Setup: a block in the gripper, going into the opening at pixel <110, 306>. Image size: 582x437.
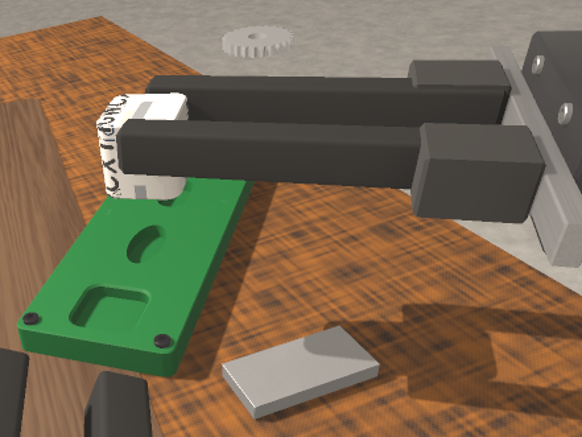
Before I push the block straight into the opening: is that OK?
Not yet. Twist the block 4° clockwise, as seen from its top. Shift the block 18.5 mm left and 8.6 mm away from the camera. Then slide it straight in.
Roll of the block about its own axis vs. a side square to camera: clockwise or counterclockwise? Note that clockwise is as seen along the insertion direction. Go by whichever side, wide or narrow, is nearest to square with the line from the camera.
clockwise
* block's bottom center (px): [149, 181]
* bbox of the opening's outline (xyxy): [66, 282, 152, 333]
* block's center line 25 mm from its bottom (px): [142, 109]
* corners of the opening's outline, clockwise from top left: [91, 282], [152, 291], [131, 333], [66, 322]
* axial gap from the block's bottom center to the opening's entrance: 58.1 mm
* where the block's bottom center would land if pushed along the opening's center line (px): [158, 315]
